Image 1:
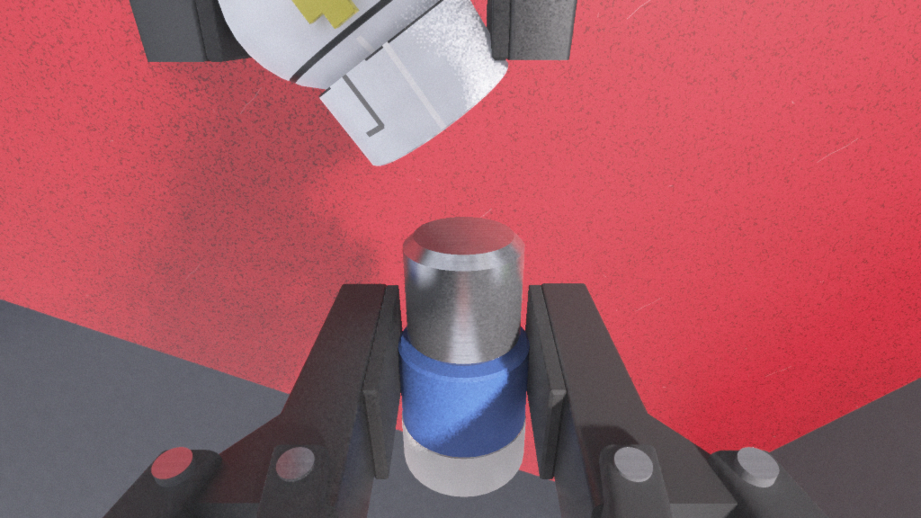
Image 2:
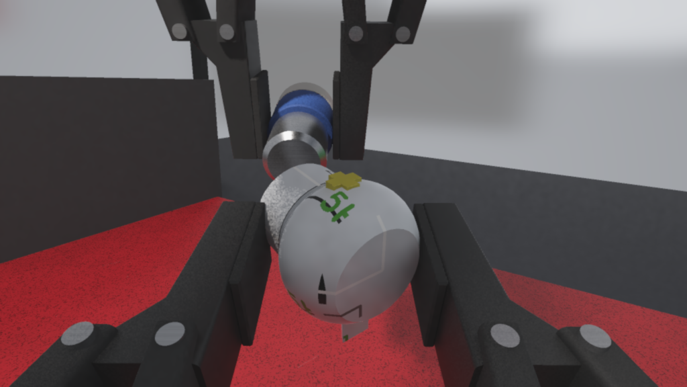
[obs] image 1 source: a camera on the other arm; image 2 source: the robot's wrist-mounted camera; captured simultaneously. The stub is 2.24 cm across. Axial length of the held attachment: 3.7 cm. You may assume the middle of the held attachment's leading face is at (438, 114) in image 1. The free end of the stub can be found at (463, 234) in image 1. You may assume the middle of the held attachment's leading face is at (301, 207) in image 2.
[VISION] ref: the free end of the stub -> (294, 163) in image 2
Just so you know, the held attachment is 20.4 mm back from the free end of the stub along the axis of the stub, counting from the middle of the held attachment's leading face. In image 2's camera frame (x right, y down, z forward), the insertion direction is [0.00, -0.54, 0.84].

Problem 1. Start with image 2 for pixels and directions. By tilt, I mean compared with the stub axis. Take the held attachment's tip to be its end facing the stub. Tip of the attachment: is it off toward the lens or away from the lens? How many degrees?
Away from the lens, 12°
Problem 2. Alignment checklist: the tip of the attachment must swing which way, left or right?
right
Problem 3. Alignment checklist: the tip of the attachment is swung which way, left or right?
left
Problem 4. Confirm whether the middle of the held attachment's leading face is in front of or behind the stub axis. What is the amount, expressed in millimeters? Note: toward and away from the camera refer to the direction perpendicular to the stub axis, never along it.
3 mm behind
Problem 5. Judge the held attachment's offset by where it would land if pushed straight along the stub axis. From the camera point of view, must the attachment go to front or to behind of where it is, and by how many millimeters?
To front, 3 mm
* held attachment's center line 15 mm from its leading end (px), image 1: (383, 36)
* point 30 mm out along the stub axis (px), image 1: (463, 55)
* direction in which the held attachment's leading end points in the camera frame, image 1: [0.57, 0.72, 0.40]
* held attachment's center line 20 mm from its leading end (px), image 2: (338, 239)
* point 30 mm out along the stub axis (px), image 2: (282, 215)
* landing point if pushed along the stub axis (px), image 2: (306, 174)
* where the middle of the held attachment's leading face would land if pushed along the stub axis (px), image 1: (441, 225)
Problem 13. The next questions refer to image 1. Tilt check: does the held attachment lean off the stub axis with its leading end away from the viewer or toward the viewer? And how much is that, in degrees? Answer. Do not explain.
3° away
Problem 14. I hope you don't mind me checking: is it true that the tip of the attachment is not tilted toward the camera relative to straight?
Yes
